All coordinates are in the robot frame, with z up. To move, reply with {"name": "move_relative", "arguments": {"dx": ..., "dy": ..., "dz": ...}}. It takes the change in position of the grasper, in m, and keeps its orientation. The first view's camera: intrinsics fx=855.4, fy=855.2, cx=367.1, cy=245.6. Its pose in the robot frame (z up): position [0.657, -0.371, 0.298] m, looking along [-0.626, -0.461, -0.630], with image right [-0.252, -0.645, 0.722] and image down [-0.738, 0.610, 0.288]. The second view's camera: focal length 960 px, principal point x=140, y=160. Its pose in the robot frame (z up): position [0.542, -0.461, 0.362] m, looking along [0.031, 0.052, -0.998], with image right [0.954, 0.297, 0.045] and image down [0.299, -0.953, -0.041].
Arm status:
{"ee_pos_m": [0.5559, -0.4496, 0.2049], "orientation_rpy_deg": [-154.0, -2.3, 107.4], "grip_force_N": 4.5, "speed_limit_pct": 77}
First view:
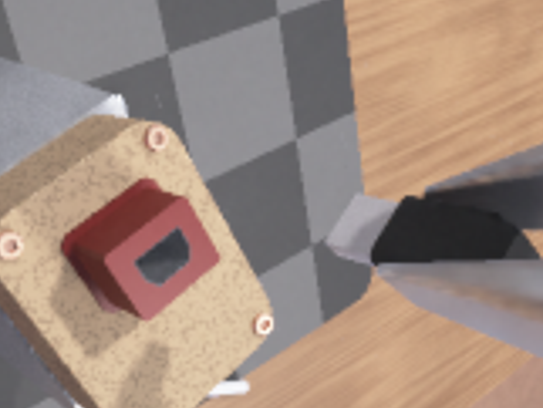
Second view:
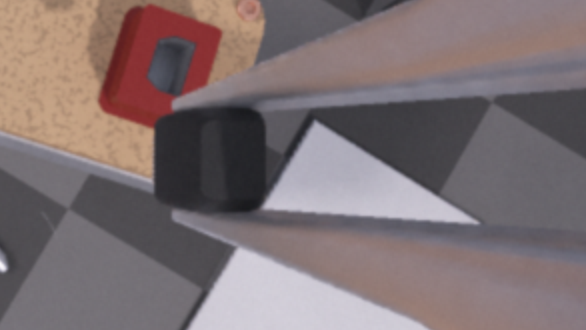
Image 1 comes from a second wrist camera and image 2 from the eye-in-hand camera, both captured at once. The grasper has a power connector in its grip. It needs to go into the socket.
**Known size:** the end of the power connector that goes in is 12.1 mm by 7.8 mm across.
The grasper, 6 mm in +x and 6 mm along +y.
{"name": "move_relative", "arguments": {"dx": 0.0060, "dy": 0.0060, "dz": 0.0000}}
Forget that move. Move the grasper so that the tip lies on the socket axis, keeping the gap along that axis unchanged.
{"name": "move_relative", "arguments": {"dx": 0.0007, "dy": 0.0227, "dz": -0.0001}}
